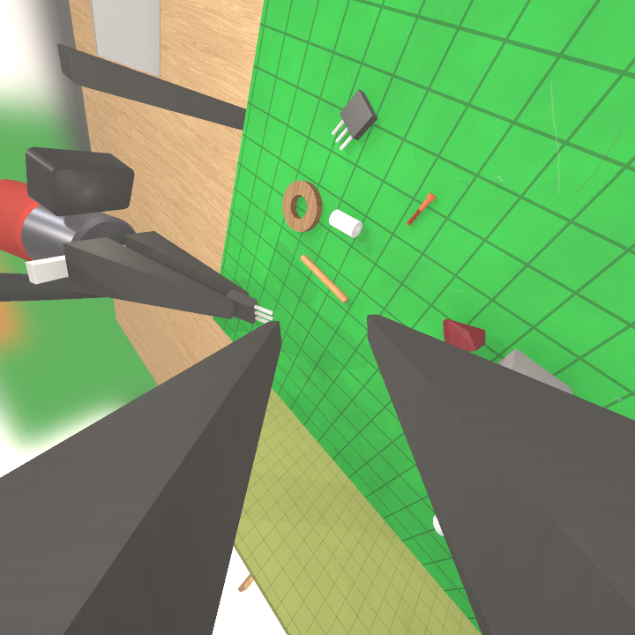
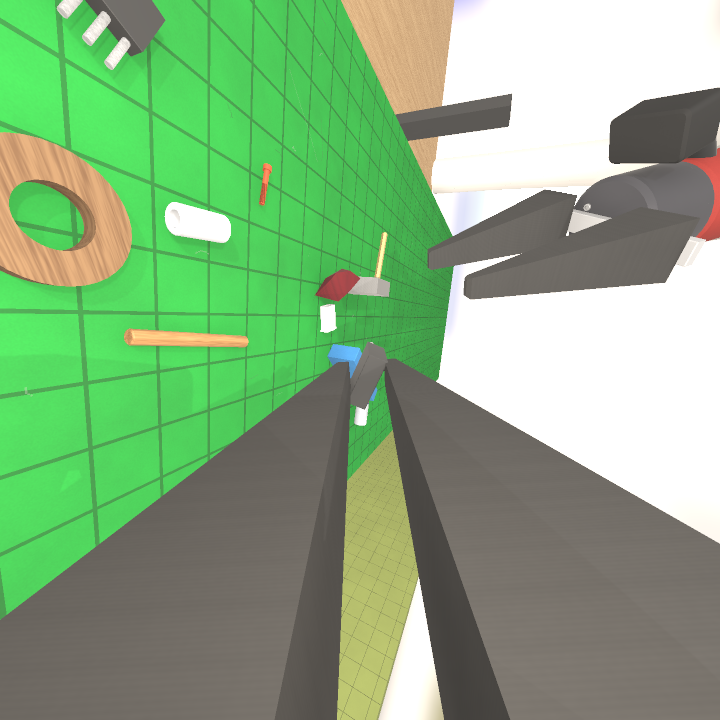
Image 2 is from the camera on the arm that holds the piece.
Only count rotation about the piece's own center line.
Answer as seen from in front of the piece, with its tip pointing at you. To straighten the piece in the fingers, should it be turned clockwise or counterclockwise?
Clockwise

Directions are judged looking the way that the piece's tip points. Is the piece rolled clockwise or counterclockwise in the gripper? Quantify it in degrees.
Clockwise, 27.5 deg
